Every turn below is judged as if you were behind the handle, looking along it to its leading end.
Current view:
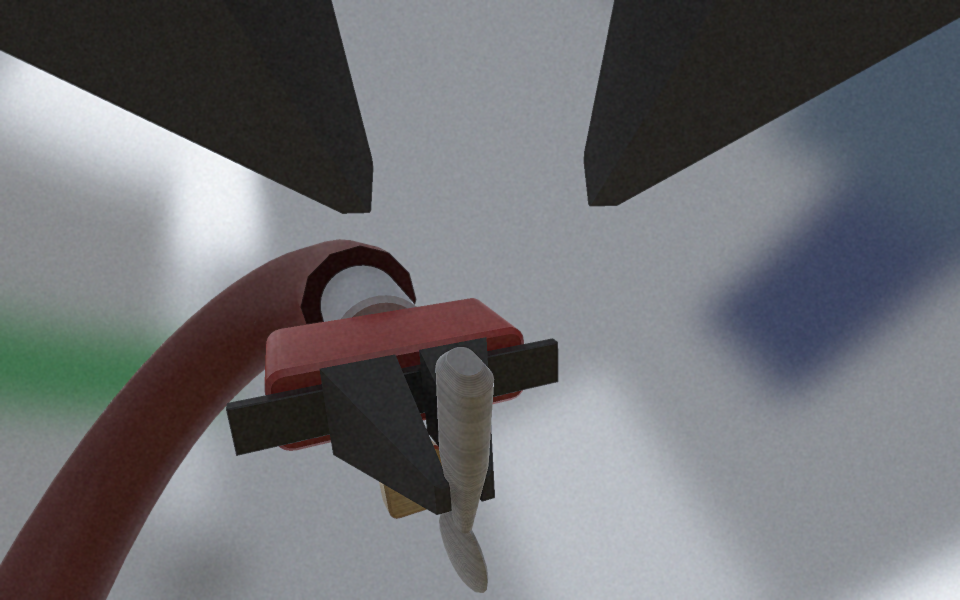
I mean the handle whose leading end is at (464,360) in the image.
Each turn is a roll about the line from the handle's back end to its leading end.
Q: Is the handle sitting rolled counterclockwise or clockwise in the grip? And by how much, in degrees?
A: 17° clockwise

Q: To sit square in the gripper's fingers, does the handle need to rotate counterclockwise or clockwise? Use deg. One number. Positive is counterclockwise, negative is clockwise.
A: 17
